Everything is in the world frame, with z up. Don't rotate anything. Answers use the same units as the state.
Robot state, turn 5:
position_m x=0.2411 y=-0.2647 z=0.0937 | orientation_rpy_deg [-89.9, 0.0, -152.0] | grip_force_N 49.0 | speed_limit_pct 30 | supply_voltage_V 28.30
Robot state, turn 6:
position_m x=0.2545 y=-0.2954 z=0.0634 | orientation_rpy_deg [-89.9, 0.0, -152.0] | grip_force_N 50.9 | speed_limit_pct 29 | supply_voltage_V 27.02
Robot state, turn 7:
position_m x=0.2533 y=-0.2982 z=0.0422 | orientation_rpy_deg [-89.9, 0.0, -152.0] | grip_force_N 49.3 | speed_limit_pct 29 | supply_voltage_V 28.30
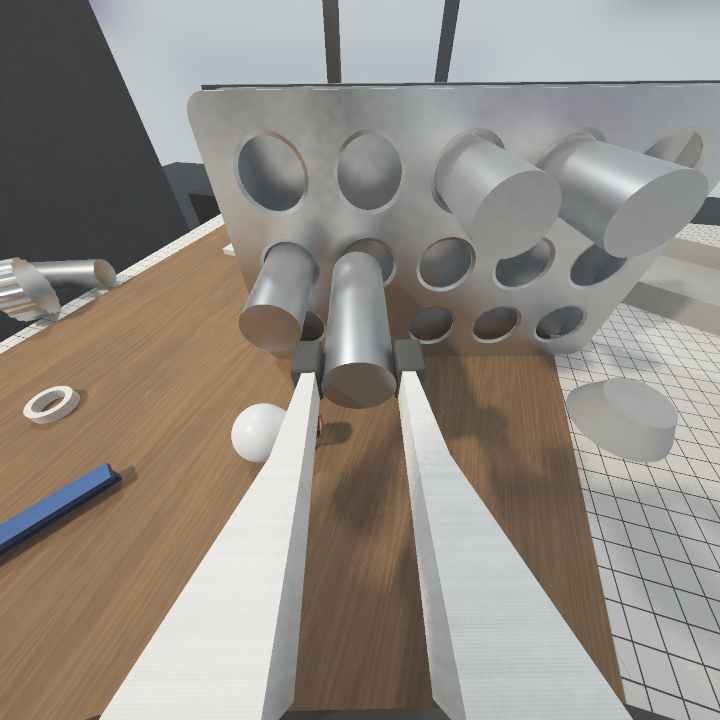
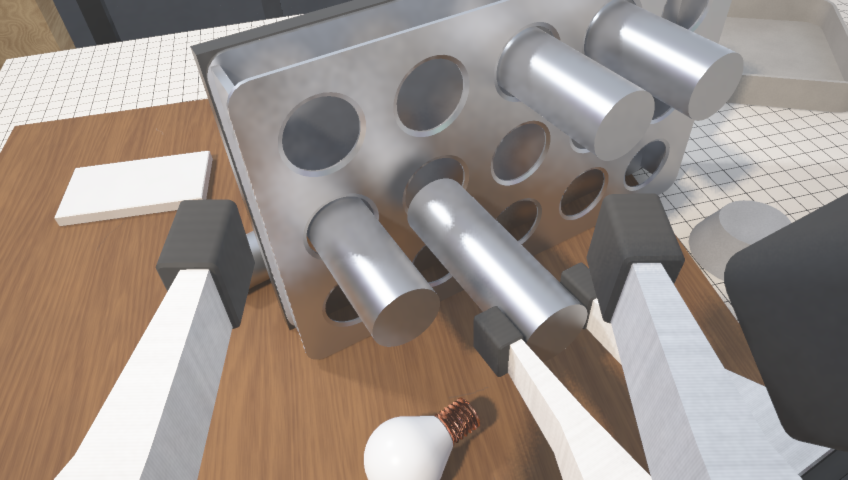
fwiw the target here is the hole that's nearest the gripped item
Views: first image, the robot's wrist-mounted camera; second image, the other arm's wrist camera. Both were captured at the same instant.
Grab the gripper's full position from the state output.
x=0.2533 y=-0.2982 z=0.0422

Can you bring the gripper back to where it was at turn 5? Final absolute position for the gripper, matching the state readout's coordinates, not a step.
x=0.2411 y=-0.2647 z=0.0937

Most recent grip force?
49.3 N
